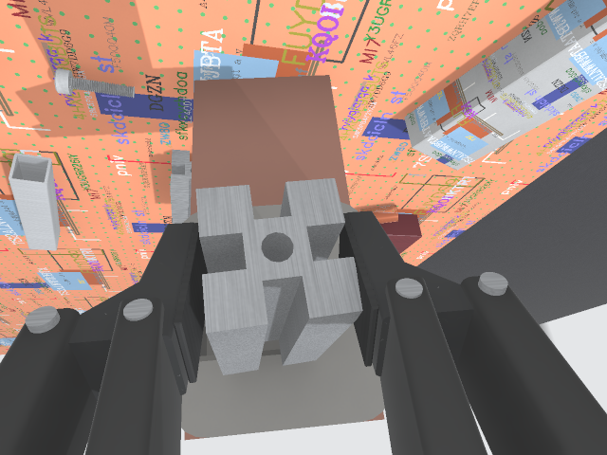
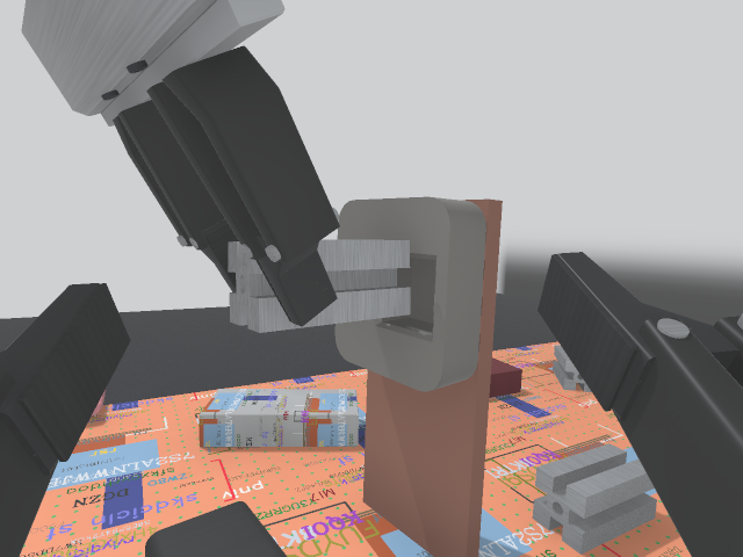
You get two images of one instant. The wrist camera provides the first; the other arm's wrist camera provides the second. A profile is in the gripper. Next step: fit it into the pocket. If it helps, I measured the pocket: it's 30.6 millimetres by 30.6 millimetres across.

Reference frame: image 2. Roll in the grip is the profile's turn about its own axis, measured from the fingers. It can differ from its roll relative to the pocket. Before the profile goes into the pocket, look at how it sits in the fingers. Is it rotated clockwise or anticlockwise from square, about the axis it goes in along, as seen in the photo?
It's rotated anticlockwise from square.

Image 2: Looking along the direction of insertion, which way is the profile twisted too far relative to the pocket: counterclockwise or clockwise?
counterclockwise

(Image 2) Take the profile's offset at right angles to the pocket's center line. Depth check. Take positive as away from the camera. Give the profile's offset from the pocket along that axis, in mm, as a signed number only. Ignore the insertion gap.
+6.5

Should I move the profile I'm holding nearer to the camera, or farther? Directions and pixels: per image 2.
I should move it nearer.

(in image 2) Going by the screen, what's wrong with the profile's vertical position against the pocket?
It's high

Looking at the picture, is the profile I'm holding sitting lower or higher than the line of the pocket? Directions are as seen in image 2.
higher

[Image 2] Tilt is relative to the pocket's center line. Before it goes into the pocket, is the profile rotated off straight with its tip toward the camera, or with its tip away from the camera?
It's rotated with its tip toward the camera.
